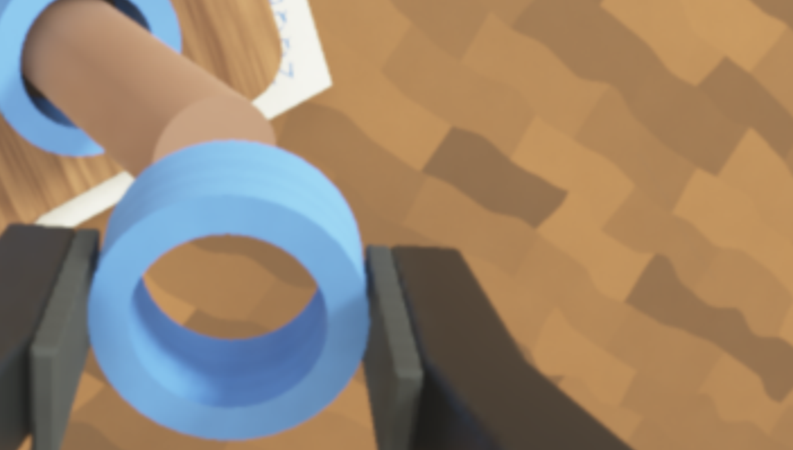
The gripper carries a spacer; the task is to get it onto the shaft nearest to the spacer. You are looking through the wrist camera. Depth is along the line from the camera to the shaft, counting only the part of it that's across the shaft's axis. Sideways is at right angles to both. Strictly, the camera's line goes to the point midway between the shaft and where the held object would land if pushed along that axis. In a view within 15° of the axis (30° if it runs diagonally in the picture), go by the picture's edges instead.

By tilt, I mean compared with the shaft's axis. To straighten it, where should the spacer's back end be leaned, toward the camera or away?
It should be leaned away from the camera.
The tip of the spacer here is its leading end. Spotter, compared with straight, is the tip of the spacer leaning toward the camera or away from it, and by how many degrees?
Away from the camera, 19°
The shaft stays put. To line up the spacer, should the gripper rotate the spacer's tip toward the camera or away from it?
Rotate the tip 19° toward the camera.
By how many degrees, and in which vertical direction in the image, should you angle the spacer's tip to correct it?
20° down
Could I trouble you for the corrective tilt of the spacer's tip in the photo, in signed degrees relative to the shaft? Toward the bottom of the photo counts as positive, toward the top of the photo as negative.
+20°
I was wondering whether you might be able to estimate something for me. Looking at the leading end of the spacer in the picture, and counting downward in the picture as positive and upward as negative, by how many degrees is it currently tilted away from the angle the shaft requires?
-20°
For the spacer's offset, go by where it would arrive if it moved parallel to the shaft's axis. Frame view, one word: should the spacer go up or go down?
up
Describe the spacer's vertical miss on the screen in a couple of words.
Too far down
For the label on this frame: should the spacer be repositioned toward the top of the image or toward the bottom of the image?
Top
